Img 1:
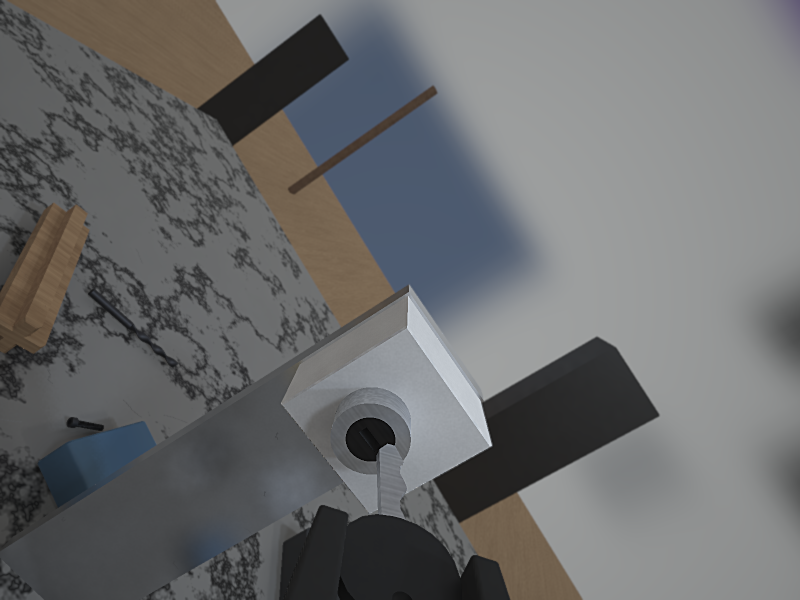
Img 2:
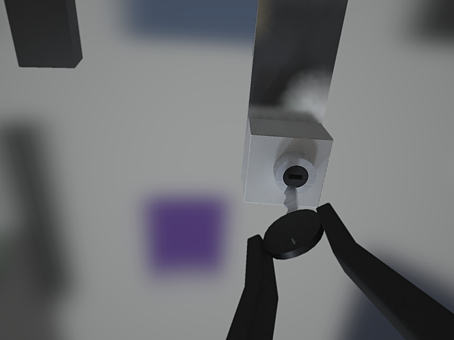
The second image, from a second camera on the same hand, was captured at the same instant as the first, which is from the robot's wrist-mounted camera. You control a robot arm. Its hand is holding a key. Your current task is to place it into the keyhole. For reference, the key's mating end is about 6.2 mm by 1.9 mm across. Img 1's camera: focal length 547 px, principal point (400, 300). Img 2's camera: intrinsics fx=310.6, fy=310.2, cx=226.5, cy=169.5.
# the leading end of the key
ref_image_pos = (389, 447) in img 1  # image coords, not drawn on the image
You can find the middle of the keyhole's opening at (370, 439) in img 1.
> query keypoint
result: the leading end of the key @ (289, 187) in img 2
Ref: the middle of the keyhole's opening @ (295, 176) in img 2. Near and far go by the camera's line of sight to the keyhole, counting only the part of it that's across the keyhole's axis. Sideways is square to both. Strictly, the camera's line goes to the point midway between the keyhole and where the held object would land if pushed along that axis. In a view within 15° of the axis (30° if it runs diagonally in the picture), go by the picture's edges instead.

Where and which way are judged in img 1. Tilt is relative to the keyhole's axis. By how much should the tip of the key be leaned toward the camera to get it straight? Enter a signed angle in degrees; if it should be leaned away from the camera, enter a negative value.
-5°
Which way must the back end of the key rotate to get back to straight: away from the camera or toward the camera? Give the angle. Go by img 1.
Toward the camera, 5°
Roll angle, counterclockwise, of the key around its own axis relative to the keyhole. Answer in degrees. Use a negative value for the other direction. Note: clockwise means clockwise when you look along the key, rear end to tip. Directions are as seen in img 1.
35
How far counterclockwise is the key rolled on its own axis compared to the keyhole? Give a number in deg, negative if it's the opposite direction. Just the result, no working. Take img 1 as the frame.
35
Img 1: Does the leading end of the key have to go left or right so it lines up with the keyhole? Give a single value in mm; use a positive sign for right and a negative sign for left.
-4.8
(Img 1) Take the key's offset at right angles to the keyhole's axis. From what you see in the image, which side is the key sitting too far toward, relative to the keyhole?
The right
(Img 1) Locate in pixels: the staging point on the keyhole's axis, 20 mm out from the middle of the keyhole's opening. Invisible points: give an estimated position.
(363, 491)
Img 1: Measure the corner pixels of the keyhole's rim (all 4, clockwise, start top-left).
(358, 432), (366, 427), (382, 447), (374, 451)
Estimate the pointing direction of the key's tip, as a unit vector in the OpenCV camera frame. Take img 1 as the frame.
[-0.06, -0.38, 0.92]
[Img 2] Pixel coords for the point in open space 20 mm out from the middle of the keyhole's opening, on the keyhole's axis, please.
(303, 198)
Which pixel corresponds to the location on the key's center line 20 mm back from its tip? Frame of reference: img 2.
(291, 210)
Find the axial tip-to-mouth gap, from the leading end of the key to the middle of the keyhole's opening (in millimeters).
3.5
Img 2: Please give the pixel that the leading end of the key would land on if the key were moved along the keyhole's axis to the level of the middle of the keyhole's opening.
(288, 183)
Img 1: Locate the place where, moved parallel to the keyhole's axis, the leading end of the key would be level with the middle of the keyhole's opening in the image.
(390, 439)
